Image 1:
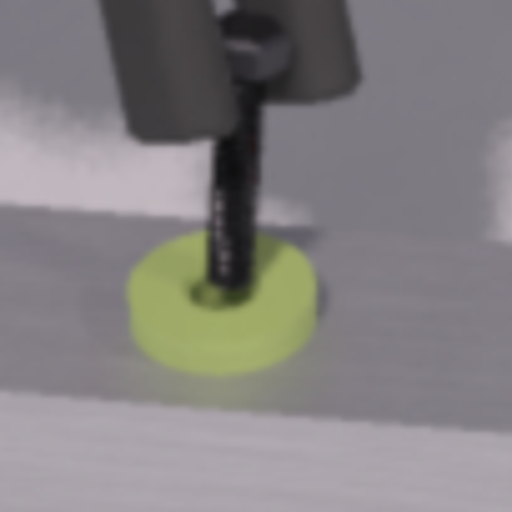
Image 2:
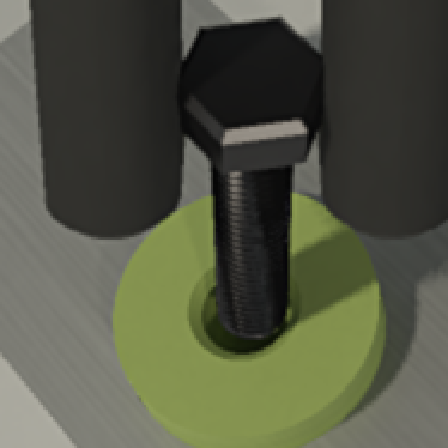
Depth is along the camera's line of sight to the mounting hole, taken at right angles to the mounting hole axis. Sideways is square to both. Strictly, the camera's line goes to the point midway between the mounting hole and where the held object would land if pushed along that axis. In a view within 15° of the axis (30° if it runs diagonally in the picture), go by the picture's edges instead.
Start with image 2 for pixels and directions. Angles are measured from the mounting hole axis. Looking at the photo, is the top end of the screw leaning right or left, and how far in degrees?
Right, 10.4°

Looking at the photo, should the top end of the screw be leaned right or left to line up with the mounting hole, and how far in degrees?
Left, 10.4°

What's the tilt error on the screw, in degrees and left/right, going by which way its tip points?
10.4° left
